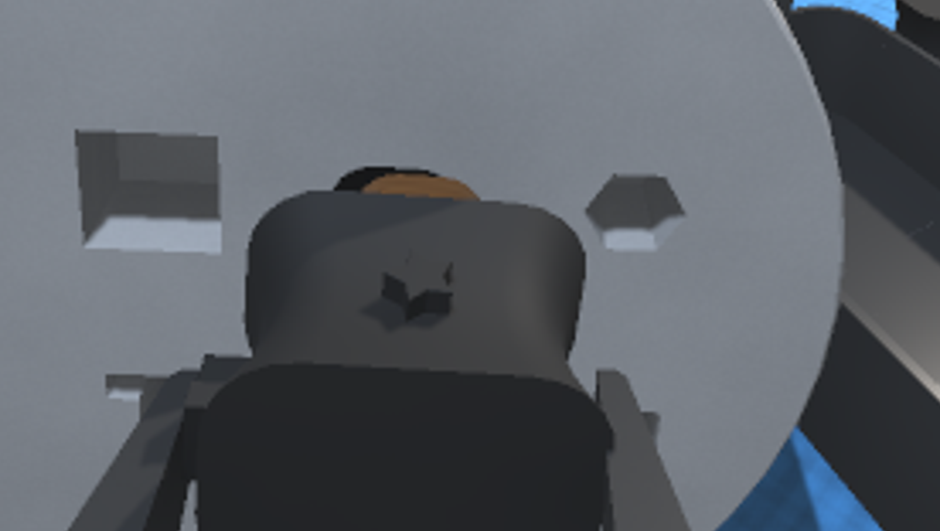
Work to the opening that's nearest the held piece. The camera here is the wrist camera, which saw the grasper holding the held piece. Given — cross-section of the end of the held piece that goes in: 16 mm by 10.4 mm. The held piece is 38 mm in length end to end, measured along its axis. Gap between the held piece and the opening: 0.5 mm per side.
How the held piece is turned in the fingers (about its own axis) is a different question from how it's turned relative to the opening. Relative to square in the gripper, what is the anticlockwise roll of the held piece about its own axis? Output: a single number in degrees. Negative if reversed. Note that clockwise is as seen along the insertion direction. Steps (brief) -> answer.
Across its tip, its midline runs from (359, 205) to (479, 213)
Square in the fingers, that would run from (358, 210) to (480, 207)
So it's rolled about 6° clockwise
=> -6
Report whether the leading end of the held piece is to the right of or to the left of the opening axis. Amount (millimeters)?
3.4 mm right
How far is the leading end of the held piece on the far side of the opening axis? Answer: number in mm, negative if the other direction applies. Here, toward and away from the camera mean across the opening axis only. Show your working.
Tip at (419, 209), opening at (393, 203)
Gap along the axis ≈ 10.7 mm
Pushed straight in, it lands at (424, 157)
Its miss has a component of 48.9 px nearer to the camera
Scale that way ≈ 6.27 px/mm
Offset = 48.9 / 6.27 = 7.8 mm
=> -7.8
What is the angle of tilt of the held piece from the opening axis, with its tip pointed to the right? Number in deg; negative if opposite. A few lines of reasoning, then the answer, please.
Tip at (419, 209)
30 mm back along its center line: (408, 410)
If it were straight, that would be at (399, 409)
The difference has a component of 8.8 px to the right
At about 10.23 px/mm, that's 8.8 / 10.23 = 0.9 mm
Its tail end leans asin(0.9 / 30) = 2° that way, so its tip points to the left
=> -2
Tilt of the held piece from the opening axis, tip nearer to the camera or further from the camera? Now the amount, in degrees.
0 degrees
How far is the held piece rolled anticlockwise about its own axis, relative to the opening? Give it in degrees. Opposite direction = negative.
-3
